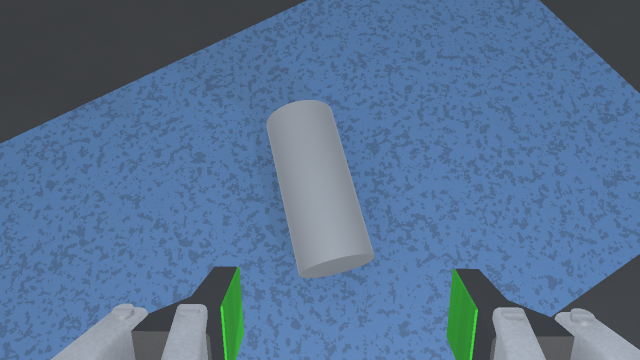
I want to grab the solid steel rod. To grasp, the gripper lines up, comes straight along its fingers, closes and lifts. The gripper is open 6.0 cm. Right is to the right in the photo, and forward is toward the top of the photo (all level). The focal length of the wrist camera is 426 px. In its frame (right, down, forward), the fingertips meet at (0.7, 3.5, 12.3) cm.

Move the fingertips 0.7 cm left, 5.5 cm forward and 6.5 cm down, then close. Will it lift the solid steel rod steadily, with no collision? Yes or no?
No

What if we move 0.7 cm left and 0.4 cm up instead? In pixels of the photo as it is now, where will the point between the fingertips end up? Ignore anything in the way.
(319, 300)

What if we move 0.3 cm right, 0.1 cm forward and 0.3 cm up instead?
(357, 298)

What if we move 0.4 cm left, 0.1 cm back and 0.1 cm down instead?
(332, 307)

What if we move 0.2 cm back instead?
(345, 308)

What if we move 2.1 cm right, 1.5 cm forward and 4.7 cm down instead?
(391, 277)

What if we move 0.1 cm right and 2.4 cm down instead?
(344, 310)

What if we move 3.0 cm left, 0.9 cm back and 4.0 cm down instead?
(260, 339)
